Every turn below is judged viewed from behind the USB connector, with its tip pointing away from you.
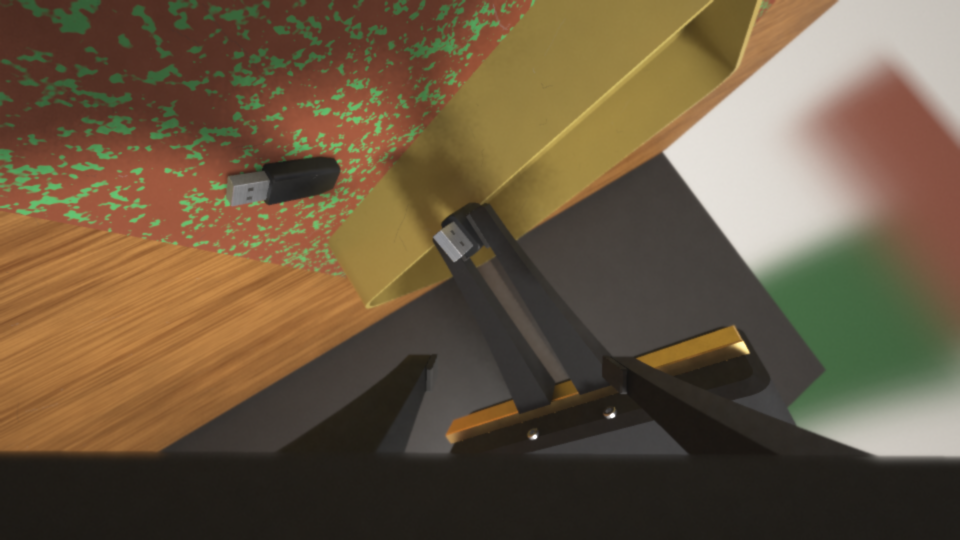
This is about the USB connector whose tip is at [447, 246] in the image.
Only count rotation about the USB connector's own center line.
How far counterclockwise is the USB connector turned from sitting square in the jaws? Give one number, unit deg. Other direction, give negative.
-7
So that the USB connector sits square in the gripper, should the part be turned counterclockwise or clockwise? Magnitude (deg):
7° counterclockwise
